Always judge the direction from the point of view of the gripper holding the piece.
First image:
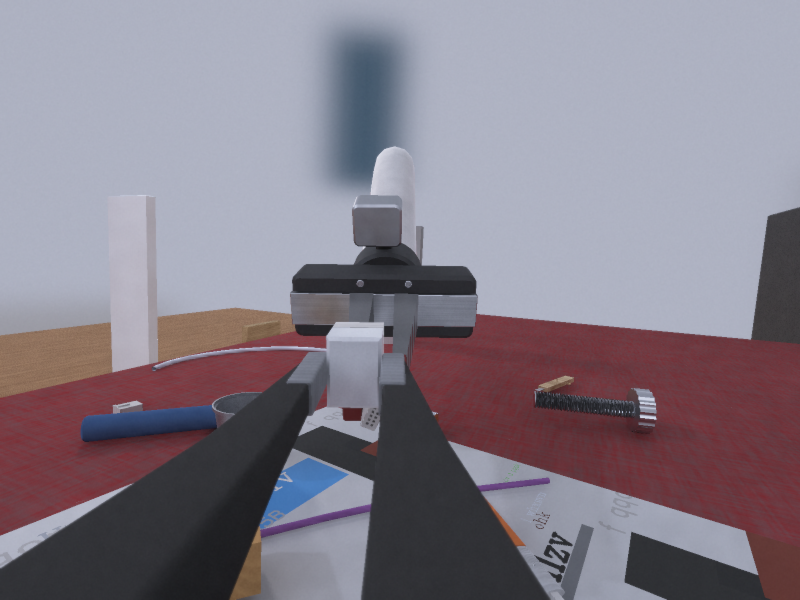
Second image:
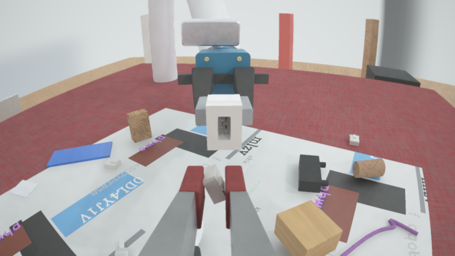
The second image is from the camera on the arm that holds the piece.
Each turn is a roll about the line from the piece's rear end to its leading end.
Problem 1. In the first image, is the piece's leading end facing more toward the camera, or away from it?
toward
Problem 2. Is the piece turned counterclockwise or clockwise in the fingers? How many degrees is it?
24 deg counterclockwise
